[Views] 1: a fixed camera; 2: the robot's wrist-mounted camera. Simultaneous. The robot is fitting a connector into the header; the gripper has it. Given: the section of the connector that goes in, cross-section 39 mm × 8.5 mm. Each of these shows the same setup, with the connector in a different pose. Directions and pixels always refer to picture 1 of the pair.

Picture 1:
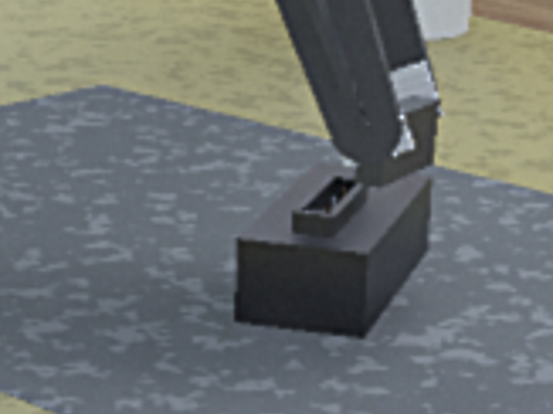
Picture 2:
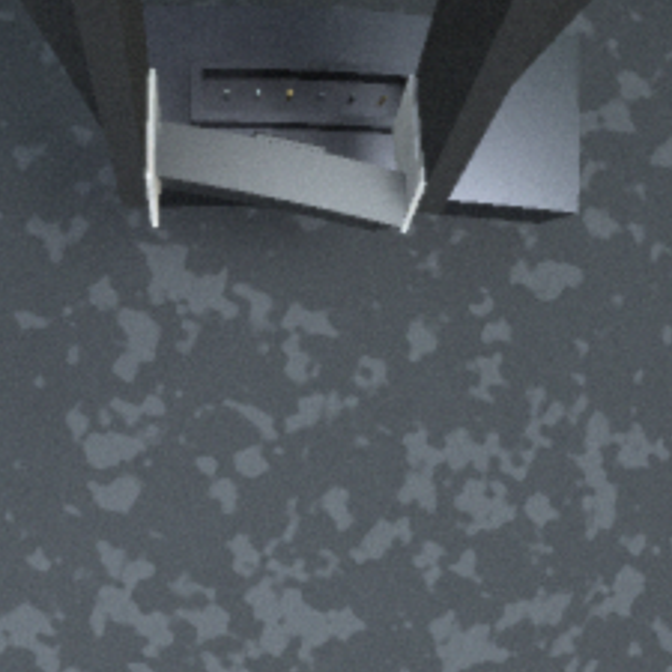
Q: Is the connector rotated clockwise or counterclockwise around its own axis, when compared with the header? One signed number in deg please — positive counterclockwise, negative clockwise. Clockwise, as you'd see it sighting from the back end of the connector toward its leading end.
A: -10.9
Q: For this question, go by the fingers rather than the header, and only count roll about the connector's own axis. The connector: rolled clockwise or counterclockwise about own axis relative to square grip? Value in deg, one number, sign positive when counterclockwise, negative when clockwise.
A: -11.0
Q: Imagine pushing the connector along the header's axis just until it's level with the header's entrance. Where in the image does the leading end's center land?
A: [393, 208]
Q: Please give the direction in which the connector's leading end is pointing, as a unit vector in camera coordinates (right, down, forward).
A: [-0.09, 0.97, 0.21]

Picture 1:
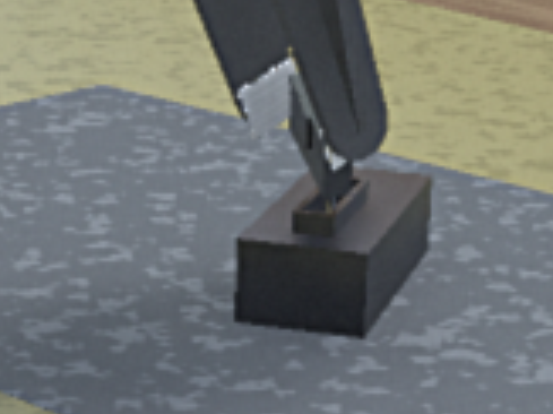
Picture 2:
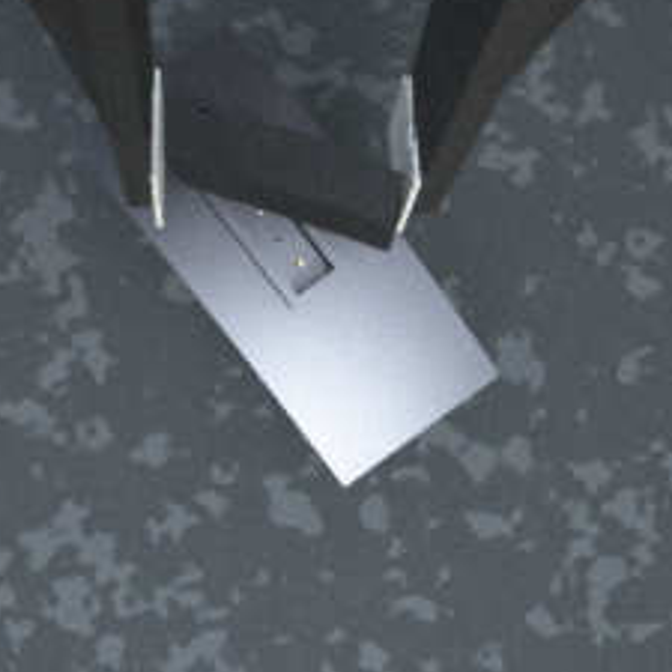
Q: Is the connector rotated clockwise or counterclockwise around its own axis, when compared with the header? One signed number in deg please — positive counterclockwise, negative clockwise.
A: 31.6
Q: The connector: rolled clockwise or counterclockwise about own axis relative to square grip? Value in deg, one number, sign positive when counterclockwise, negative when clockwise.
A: -21.8
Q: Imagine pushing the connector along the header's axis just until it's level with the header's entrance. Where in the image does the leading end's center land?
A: [318, 188]
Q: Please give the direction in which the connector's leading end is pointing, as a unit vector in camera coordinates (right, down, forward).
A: [-0.02, 0.85, 0.52]

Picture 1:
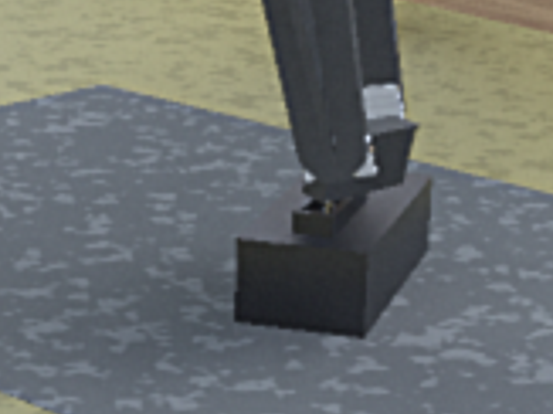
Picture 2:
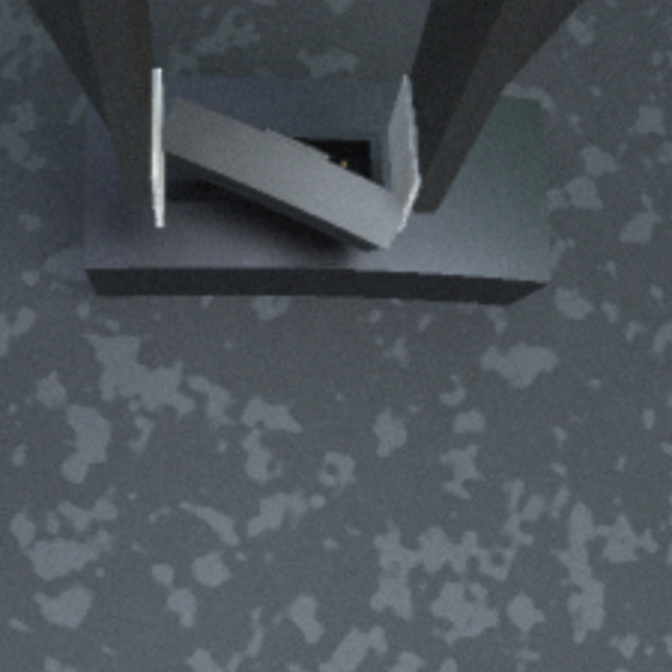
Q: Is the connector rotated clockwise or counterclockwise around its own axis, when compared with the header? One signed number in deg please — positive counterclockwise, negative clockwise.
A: -24.5
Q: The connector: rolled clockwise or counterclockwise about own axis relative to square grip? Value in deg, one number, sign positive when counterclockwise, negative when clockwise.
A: -24.1
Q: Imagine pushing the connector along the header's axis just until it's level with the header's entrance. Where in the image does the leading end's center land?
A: [352, 194]
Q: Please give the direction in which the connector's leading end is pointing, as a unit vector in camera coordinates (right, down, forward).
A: [-0.22, 0.92, 0.32]

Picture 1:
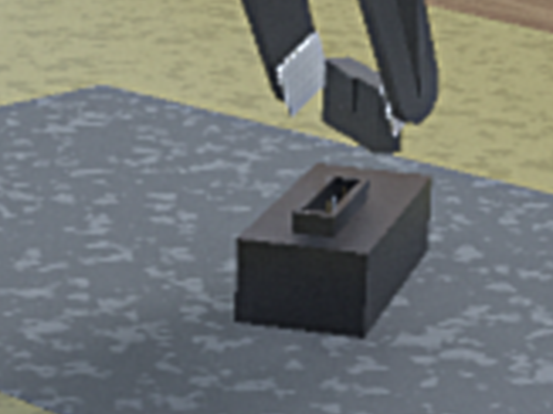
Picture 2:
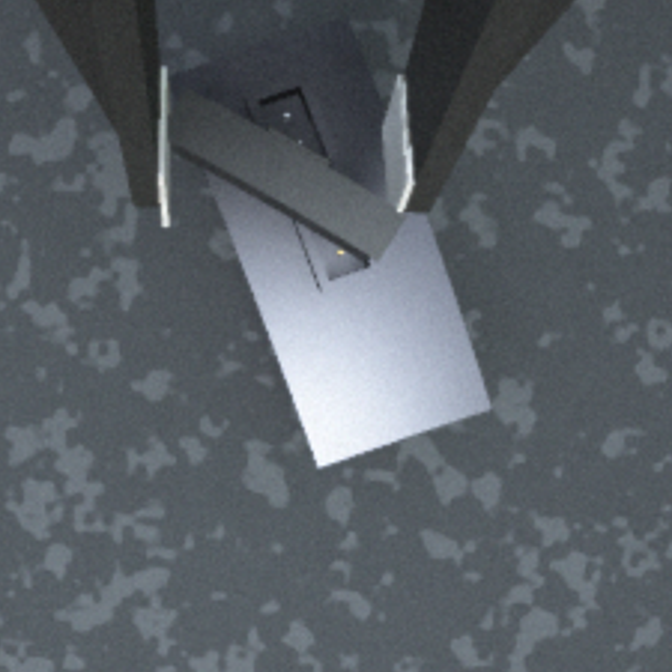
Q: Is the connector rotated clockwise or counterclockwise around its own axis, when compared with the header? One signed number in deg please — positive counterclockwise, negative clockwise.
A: 38.4
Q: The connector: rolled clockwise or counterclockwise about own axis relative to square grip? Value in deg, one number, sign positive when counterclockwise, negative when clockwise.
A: -30.5
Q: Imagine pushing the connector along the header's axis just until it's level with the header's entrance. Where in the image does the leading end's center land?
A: [357, 197]
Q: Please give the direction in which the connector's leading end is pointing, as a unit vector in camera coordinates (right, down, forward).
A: [-0.04, 0.97, 0.24]
